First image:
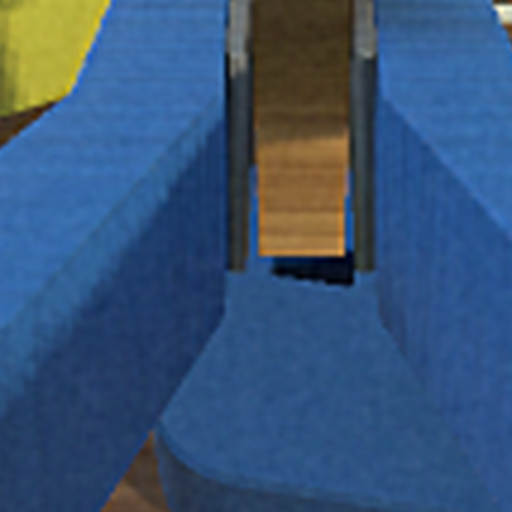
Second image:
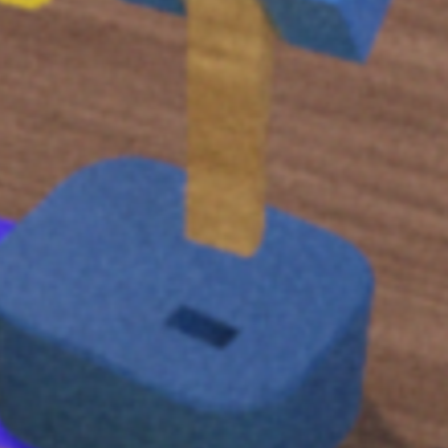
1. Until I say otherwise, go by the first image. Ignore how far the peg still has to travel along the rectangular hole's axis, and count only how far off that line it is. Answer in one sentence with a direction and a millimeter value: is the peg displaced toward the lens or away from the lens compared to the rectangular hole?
It is displaced 3 mm toward the lens.
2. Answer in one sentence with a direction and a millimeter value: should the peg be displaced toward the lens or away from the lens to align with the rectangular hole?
It should be displaced 3 mm away from the lens.
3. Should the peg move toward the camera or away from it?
away
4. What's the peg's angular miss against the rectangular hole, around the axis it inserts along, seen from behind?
9 degrees counterclockwise
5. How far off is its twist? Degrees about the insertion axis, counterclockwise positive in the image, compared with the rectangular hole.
+9
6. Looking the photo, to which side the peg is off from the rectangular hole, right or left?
Left
